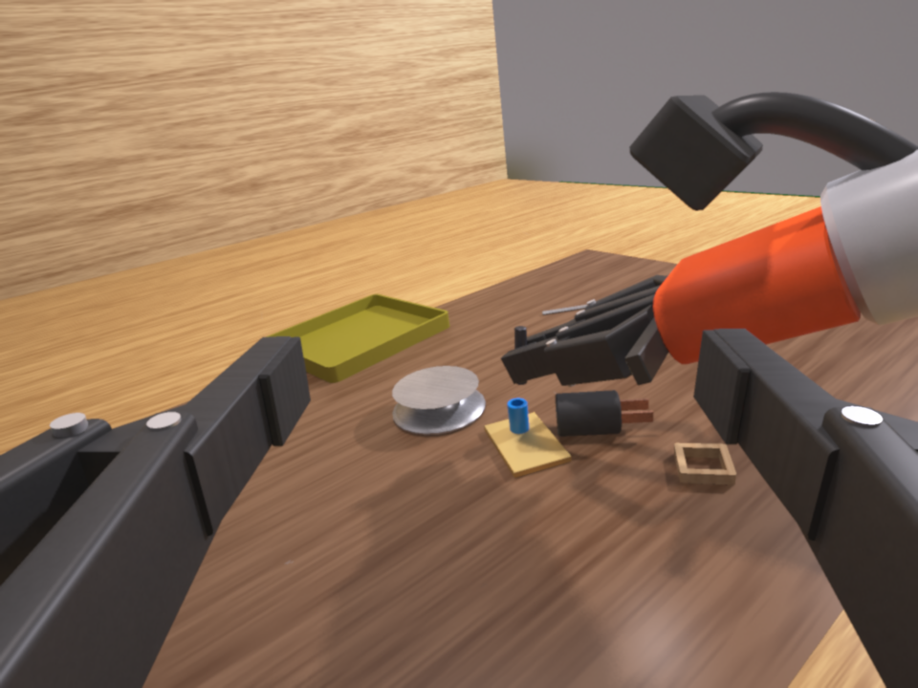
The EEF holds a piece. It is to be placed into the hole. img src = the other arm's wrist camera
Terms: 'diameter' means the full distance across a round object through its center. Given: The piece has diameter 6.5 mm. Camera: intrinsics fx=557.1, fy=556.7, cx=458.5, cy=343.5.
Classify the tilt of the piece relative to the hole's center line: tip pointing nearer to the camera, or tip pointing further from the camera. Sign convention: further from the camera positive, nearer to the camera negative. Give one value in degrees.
-7
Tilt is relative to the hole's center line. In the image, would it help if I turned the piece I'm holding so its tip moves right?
Yes
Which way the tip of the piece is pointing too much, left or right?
It points too much to the left.
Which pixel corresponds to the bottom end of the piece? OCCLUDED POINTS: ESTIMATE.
[521, 383]
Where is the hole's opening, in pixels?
[517, 402]
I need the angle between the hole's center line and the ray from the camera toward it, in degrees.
59
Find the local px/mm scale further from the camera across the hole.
0.9
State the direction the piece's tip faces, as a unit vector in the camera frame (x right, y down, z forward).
[0.05, 0.95, 0.30]
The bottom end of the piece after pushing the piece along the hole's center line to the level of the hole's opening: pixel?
[522, 402]
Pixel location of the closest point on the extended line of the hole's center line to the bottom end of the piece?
[515, 383]
